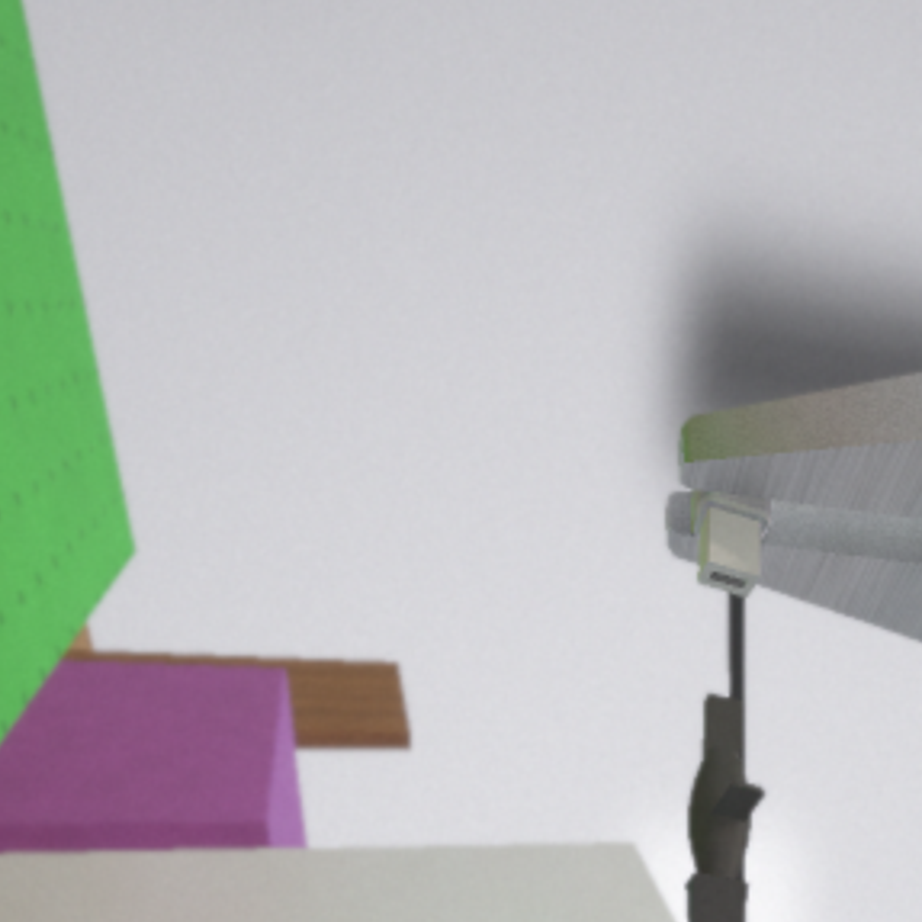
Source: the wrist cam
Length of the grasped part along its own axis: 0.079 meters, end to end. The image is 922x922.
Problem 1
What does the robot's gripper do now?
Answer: It's lined up and straight, so push it straight in.

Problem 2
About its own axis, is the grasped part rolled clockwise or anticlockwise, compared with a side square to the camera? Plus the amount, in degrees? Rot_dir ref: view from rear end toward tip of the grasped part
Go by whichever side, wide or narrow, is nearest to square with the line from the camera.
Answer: Unclear from this view: somewhere between 37° clockwise and 9° clockwise. I'd look again from closer, or from another side.

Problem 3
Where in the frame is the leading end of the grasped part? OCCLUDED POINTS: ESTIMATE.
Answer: (723, 699)

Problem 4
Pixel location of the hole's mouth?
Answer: (728, 579)

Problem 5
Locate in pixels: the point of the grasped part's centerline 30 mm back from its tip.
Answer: (716, 898)

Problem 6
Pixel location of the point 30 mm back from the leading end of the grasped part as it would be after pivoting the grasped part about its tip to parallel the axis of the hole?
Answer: (716, 898)

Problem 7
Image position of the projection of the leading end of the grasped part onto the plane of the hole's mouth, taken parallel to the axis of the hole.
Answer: (727, 579)
